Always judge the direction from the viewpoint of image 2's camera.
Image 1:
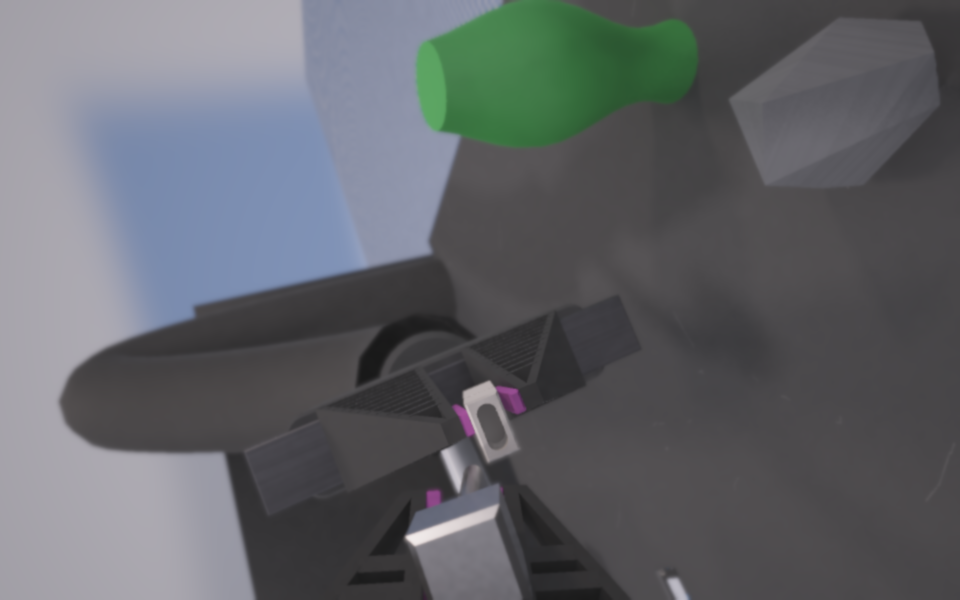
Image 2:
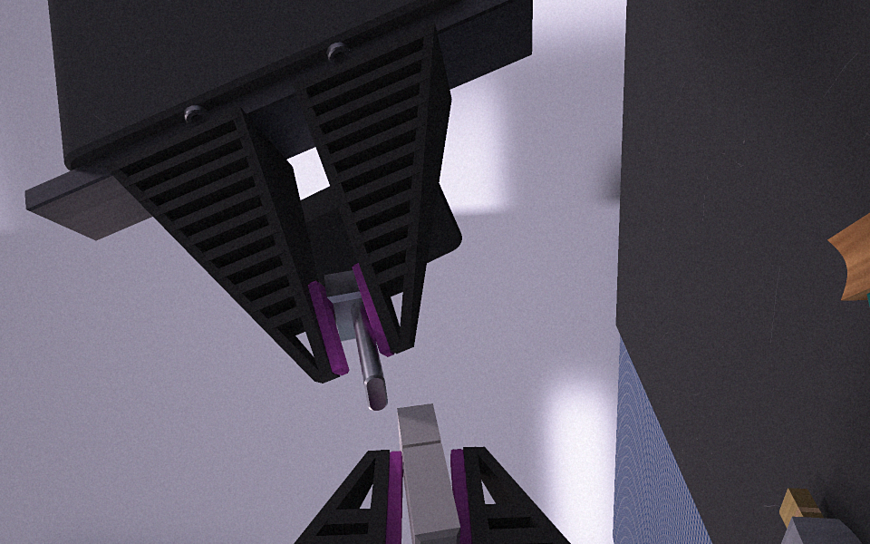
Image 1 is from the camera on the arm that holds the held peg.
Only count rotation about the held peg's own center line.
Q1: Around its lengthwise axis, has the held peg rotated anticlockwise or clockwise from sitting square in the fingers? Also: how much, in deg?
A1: clockwise, 17°
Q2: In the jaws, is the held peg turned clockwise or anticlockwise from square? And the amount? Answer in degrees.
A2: clockwise, 17°
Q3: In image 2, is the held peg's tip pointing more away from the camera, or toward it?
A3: toward
